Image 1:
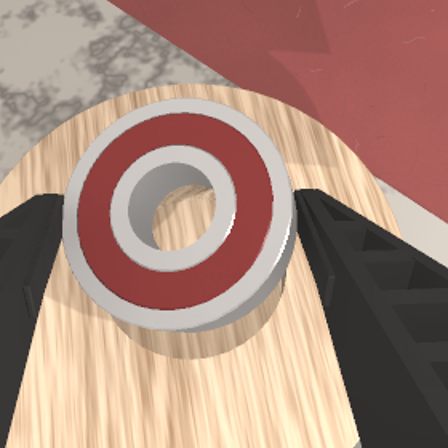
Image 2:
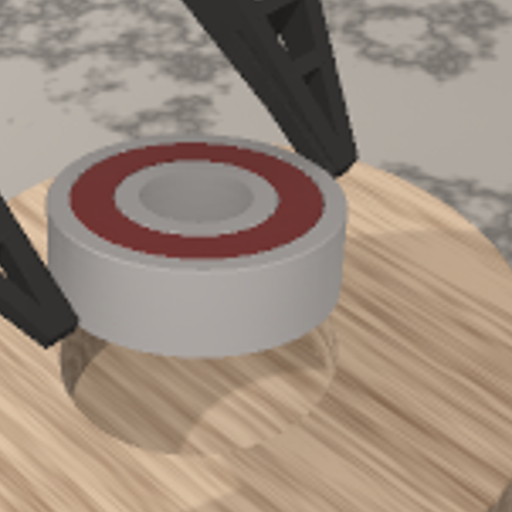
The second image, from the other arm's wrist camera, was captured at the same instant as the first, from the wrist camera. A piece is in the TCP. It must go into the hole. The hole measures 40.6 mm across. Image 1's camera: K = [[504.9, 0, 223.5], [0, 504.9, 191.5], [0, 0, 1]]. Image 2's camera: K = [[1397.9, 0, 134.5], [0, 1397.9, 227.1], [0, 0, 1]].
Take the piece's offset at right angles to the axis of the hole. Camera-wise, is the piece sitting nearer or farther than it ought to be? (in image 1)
farther
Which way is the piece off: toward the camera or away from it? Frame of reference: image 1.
Away from the camera, 2.1 mm.
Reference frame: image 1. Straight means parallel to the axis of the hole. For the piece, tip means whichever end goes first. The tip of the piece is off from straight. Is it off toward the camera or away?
away
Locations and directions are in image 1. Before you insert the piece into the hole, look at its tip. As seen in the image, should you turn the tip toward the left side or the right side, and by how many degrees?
The left side, 12 degrees
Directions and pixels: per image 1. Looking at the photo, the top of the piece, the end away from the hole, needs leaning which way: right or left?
right
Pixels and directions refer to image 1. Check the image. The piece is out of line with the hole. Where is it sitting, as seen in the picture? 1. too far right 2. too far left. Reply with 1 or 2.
1
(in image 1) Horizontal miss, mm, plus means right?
1.3 mm
